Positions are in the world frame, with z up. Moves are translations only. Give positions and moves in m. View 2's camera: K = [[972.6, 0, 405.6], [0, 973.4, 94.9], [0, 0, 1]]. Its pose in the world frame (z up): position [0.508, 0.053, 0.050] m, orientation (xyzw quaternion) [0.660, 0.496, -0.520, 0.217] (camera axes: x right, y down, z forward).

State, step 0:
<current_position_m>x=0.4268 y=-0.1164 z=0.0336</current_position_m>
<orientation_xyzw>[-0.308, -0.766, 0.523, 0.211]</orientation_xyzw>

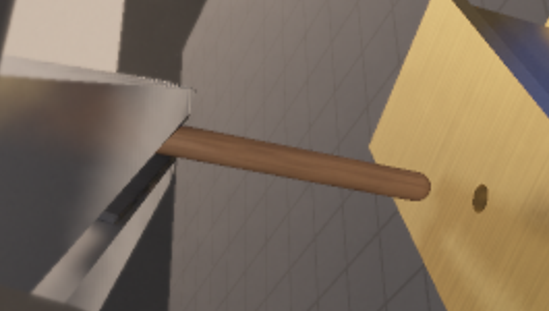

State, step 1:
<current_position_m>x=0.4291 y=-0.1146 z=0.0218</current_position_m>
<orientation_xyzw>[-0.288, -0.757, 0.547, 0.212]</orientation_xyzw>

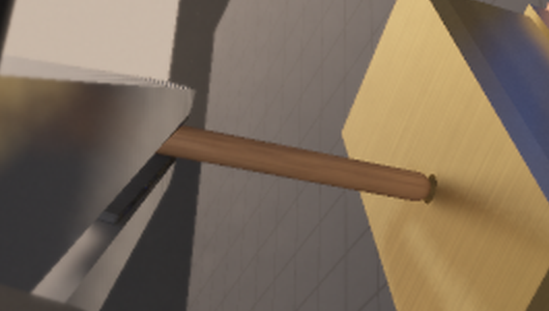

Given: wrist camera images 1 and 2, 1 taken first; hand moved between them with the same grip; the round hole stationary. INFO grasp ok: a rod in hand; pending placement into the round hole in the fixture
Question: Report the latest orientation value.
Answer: [-0.288, -0.757, 0.547, 0.212]
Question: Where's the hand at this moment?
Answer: x=0.4291 y=-0.1146 z=0.0218
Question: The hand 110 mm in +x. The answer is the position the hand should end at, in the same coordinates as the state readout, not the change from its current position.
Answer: x=0.5391 y=-0.1146 z=0.0218
